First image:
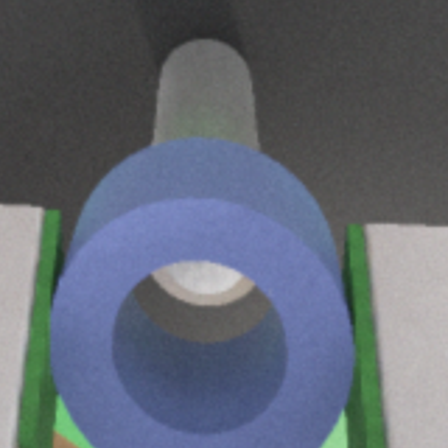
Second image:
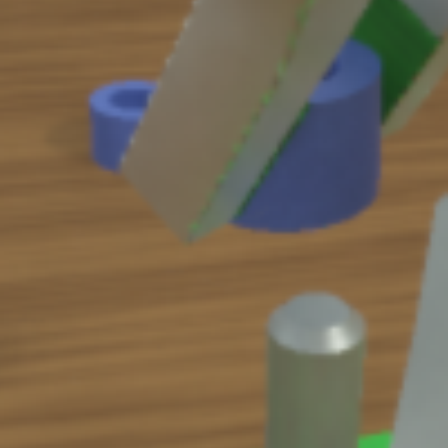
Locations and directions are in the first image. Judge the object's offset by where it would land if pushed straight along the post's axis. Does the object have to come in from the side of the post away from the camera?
No
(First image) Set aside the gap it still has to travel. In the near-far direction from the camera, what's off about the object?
It's too near the camera.
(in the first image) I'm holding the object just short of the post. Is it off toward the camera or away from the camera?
It's off toward the camera.
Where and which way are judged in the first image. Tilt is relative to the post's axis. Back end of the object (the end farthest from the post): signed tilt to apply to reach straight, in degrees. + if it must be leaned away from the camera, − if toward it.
2°
